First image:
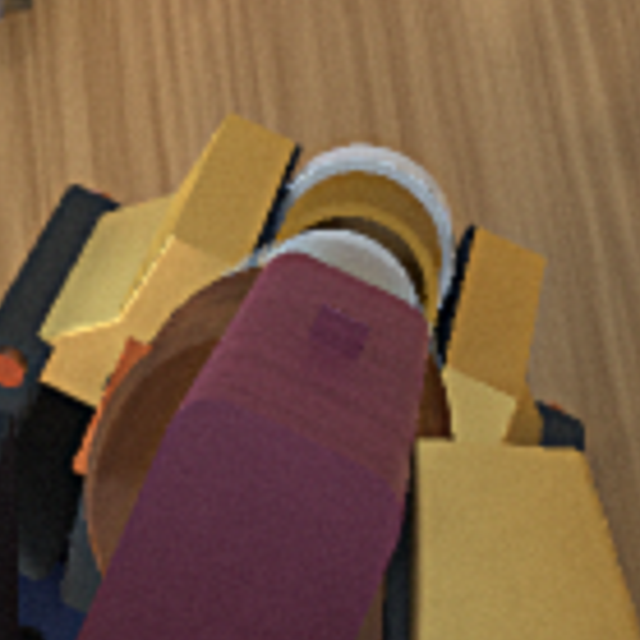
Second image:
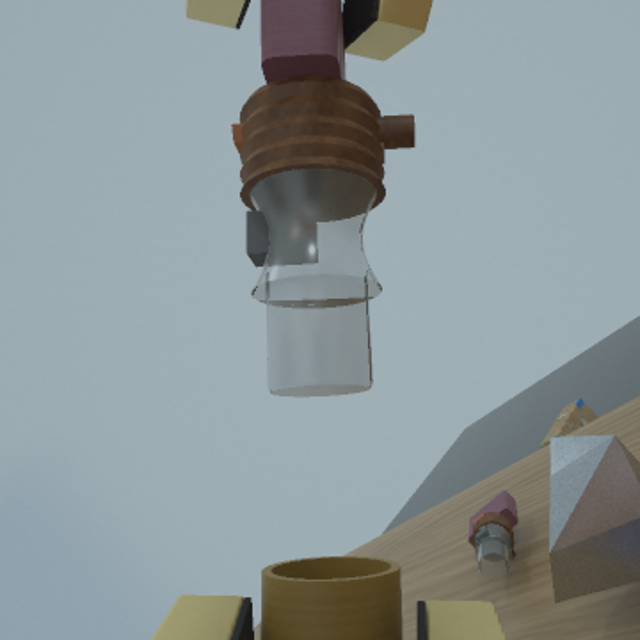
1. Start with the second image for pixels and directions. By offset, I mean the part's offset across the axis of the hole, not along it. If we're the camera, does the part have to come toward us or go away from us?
toward us

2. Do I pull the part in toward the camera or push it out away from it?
Pull it in toward the camera, 4.7 mm.

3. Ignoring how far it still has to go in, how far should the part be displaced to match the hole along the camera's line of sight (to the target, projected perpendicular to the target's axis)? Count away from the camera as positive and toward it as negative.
-4.7 mm

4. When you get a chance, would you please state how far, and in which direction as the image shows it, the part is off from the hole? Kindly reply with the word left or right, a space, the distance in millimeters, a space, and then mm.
left 1.3 mm

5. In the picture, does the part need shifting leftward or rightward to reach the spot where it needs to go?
It needs shifting rightward.

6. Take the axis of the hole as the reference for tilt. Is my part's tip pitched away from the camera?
No.

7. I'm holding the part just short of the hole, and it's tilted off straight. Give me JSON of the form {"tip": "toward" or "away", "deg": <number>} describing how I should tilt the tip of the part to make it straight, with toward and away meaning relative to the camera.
{"tip": "away", "deg": 1.6}

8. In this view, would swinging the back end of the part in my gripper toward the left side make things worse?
Yes

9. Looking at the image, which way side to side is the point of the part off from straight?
Right
